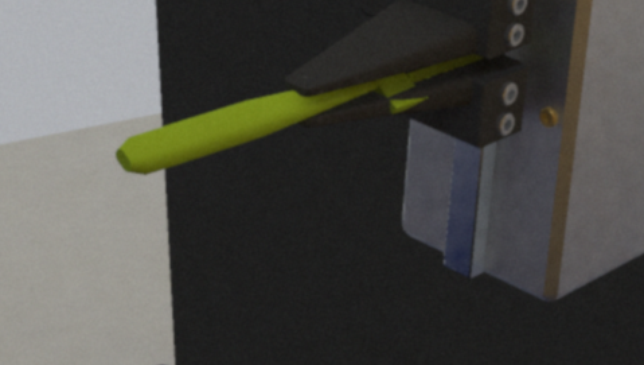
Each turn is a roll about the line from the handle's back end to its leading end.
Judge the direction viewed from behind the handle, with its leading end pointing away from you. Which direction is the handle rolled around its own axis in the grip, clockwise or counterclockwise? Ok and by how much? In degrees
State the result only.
counterclockwise, 30 degrees
